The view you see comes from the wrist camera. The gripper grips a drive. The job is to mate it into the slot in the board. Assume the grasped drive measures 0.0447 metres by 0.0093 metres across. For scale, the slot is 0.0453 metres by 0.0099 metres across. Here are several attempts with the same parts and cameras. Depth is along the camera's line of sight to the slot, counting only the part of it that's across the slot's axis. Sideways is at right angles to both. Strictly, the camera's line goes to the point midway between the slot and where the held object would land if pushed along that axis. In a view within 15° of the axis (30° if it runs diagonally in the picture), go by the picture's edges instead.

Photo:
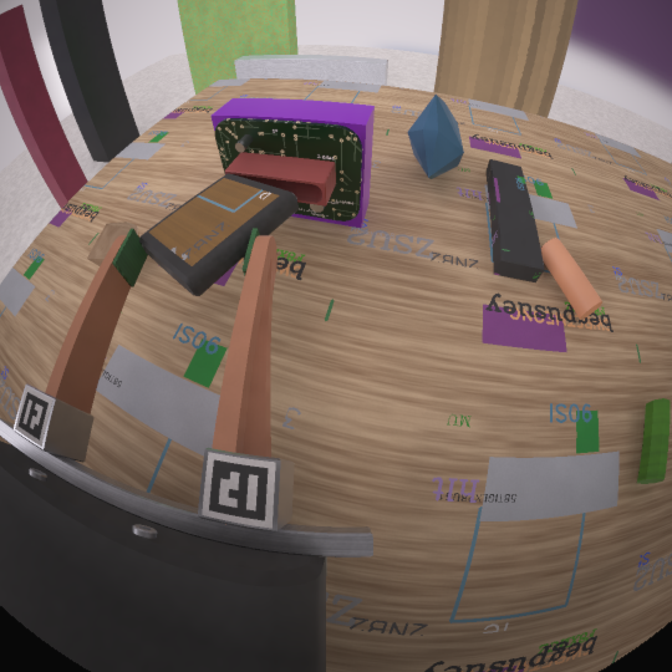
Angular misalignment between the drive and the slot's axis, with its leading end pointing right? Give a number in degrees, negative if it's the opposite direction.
17

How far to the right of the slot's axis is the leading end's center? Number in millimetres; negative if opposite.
-4.2

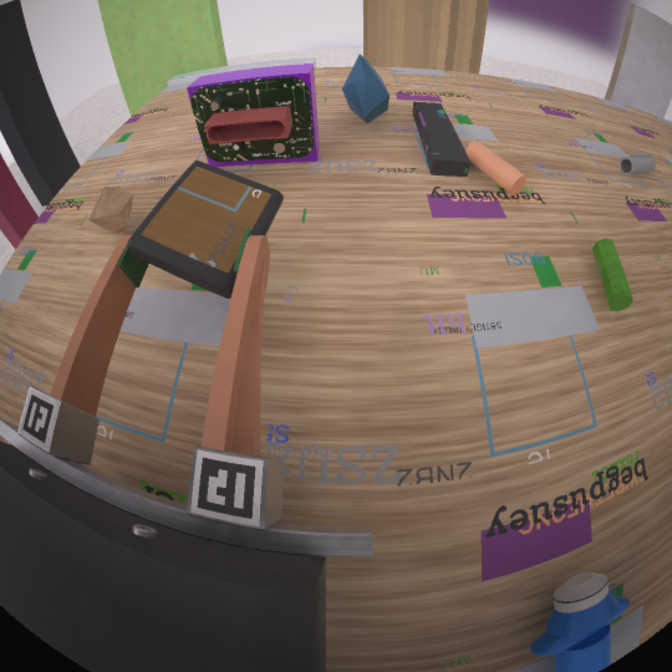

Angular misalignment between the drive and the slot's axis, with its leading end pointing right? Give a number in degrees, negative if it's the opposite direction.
9

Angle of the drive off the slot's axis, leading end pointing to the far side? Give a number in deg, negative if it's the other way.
-6

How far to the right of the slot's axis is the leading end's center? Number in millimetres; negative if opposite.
7.6

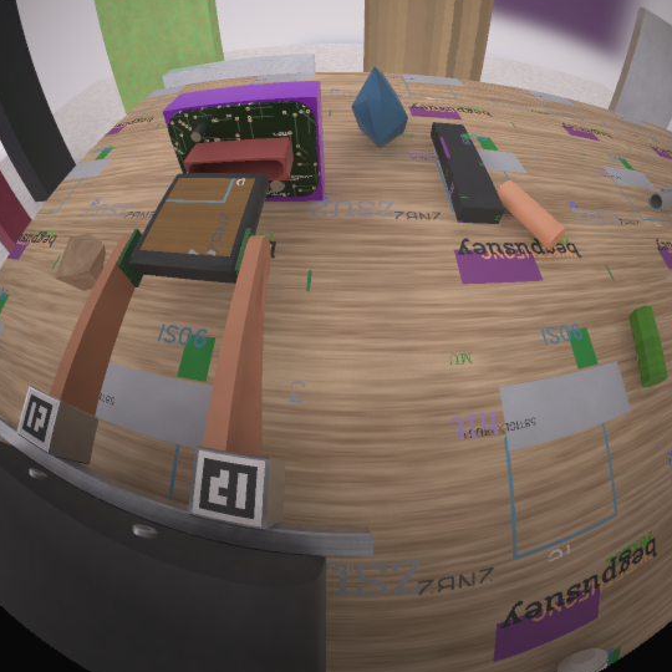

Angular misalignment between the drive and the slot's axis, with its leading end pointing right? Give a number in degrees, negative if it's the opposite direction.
0

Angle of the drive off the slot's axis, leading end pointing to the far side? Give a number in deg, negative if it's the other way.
0

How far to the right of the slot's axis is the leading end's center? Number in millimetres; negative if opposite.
-3.7

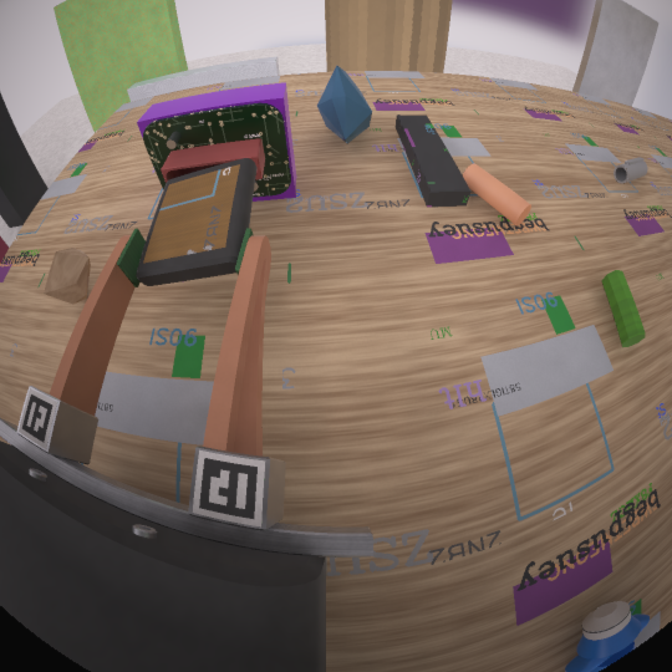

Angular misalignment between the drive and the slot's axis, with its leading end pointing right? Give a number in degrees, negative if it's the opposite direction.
-3

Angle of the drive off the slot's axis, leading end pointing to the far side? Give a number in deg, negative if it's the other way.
-5

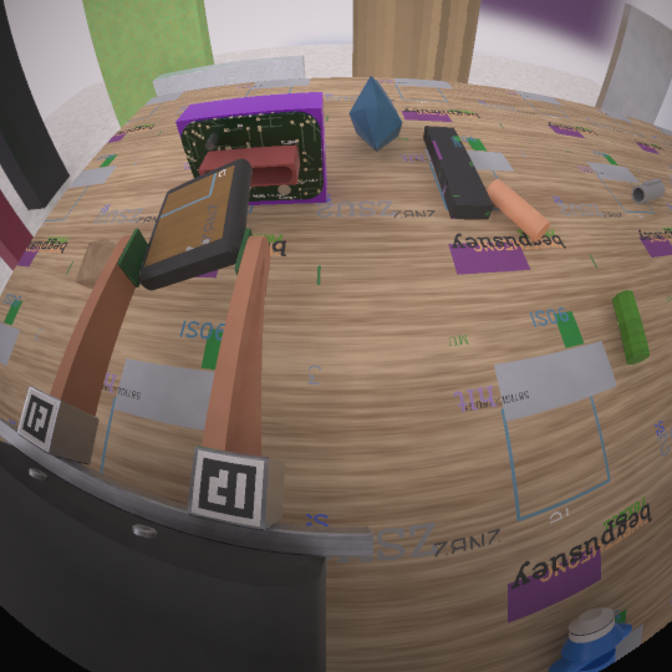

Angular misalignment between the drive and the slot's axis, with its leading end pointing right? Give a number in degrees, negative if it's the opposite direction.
-6

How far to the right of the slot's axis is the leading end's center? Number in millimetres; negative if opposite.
-16.6

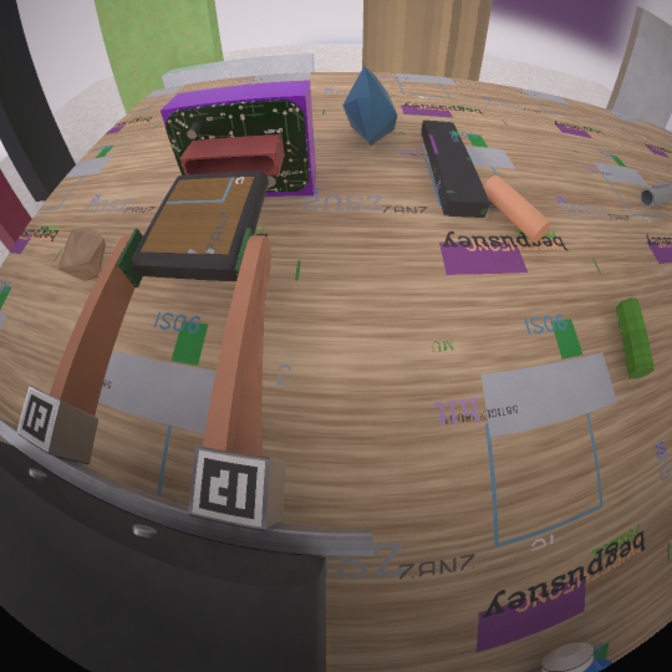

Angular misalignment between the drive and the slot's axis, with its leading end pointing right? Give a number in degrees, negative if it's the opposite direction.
0

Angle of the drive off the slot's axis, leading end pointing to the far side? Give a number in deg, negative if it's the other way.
0

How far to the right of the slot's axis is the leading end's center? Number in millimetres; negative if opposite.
0.0

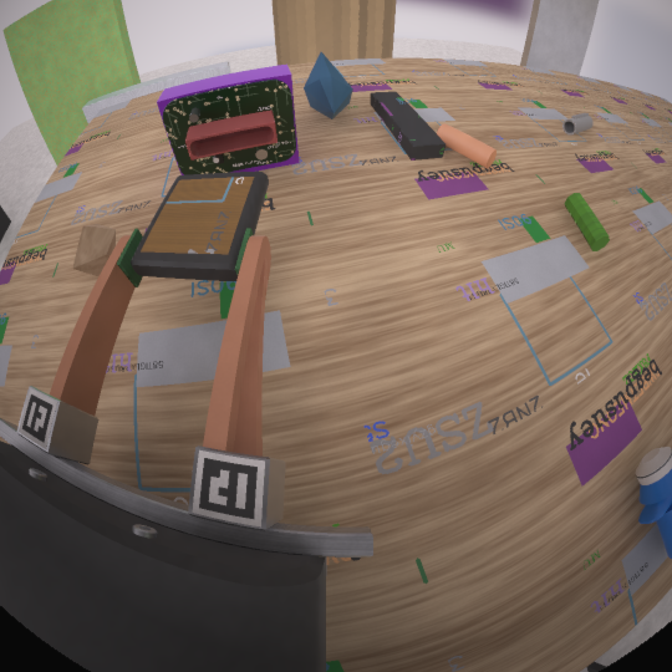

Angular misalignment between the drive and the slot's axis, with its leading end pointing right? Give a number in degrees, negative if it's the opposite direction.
16

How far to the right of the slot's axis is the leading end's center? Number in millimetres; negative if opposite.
-4.4

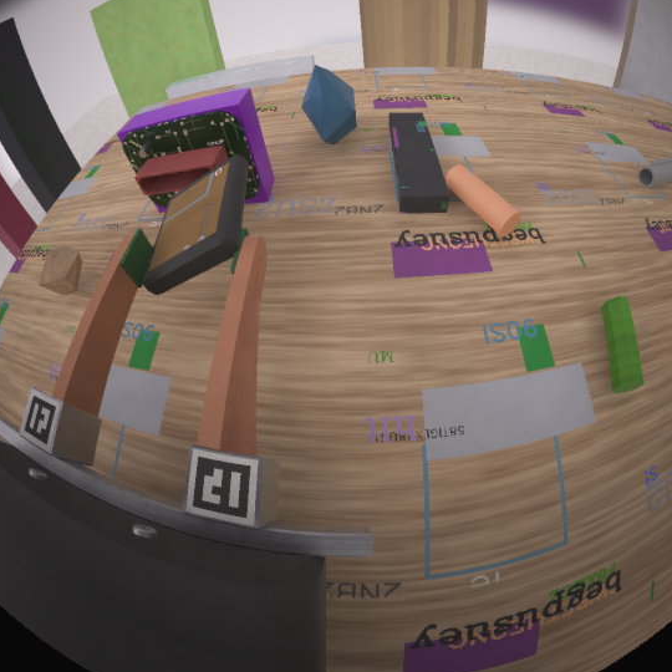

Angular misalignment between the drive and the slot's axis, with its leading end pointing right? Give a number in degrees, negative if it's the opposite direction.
-6

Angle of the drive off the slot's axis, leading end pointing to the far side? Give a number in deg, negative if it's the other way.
8

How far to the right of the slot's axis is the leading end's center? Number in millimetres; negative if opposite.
13.9
